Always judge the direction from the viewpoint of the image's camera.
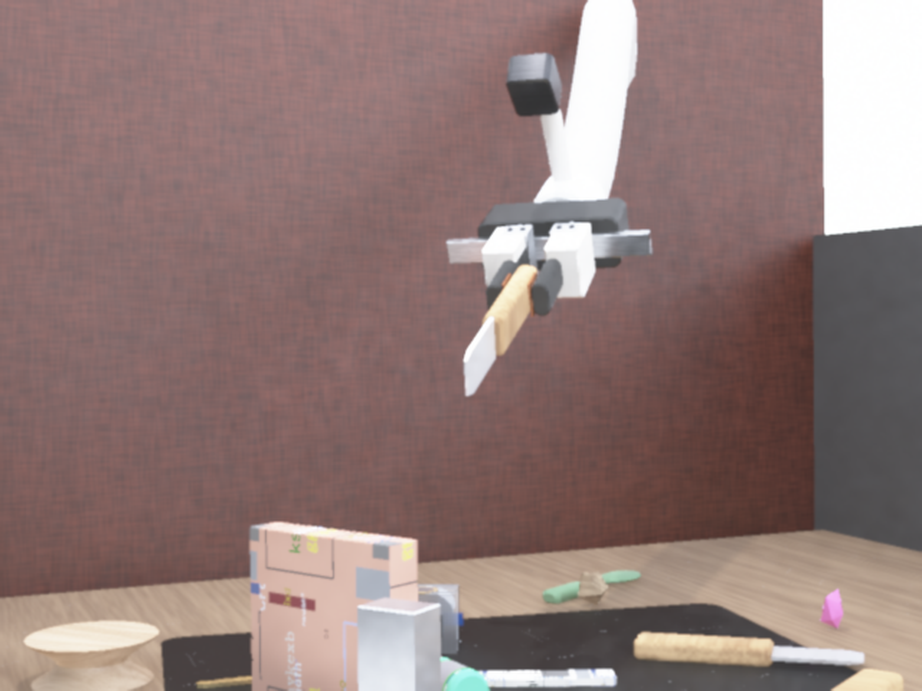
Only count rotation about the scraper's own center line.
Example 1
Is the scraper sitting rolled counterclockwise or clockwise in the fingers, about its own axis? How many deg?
5.3° clockwise
